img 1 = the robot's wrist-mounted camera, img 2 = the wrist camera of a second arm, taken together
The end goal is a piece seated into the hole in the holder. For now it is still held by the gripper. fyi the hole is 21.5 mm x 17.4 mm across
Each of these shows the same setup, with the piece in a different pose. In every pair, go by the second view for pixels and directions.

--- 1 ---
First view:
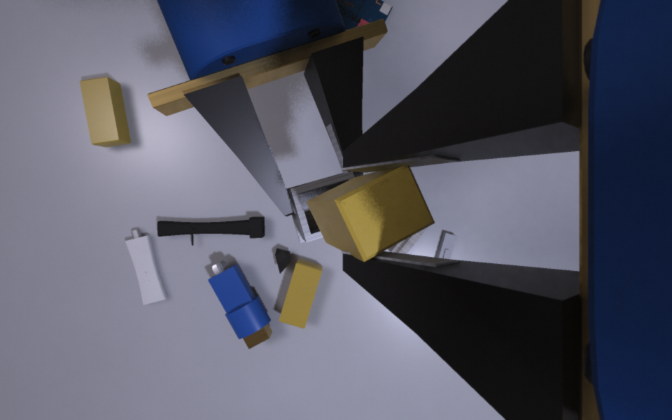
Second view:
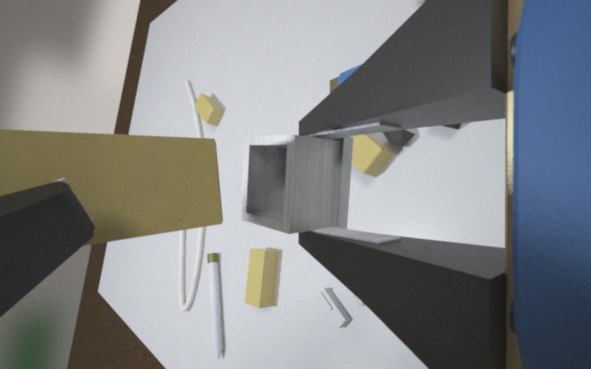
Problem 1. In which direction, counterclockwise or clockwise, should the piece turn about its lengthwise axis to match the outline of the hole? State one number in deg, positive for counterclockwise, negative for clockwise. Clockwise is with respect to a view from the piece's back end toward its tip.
-10
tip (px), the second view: [205, 183]
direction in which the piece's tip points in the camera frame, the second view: [0.74, -0.06, 0.67]

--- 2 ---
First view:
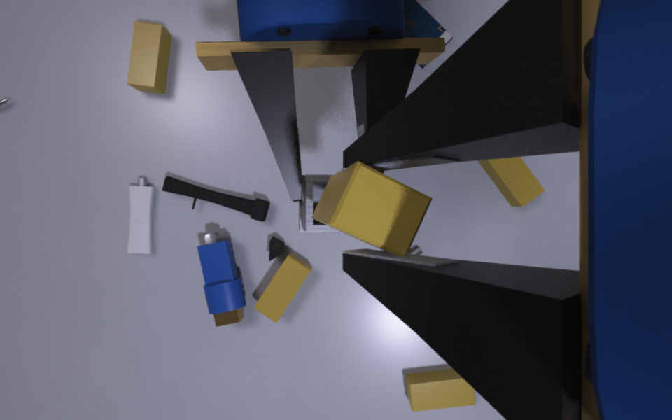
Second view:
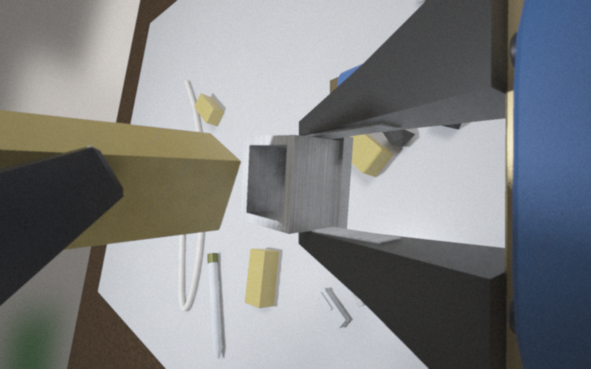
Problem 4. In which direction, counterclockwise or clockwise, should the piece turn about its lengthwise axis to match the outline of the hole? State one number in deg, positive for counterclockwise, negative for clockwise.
25
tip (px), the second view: [217, 180]
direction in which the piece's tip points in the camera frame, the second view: [0.72, -0.01, 0.69]

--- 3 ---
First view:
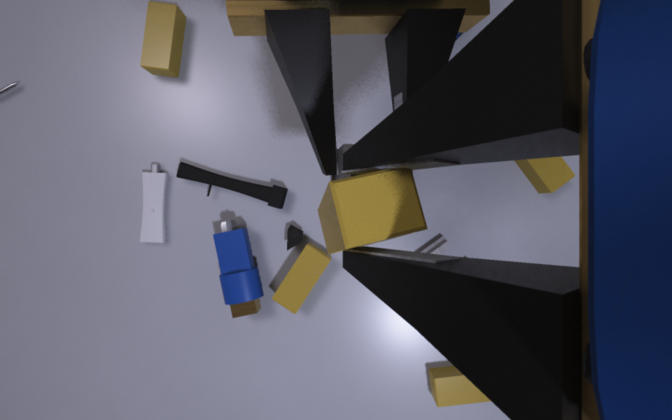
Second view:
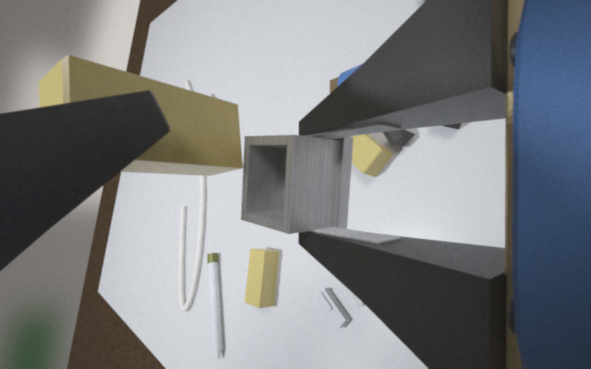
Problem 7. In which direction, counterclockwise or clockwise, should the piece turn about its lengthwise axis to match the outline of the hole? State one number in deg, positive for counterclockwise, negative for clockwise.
-13
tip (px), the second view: [225, 141]
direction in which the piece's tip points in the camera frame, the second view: [0.60, 0.02, 0.80]

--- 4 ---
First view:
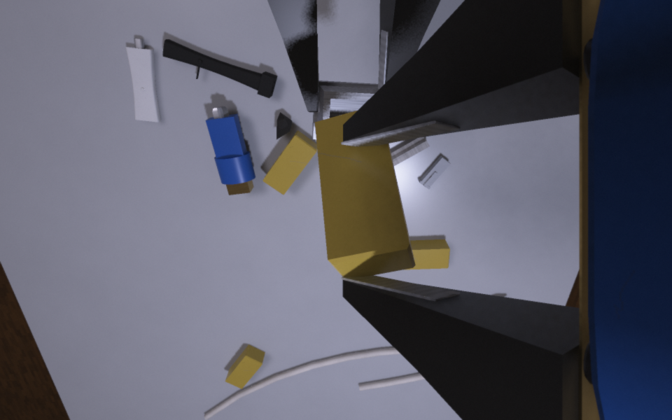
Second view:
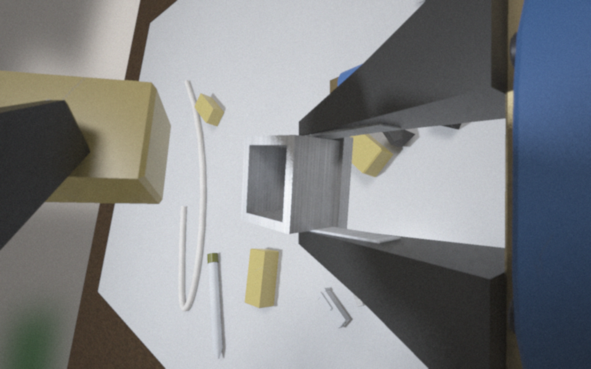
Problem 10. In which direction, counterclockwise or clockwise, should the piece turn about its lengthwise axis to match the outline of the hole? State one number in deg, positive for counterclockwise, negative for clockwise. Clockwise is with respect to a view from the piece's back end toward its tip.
-24
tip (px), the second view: [159, 147]
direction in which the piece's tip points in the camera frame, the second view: [0.99, 0.03, 0.17]
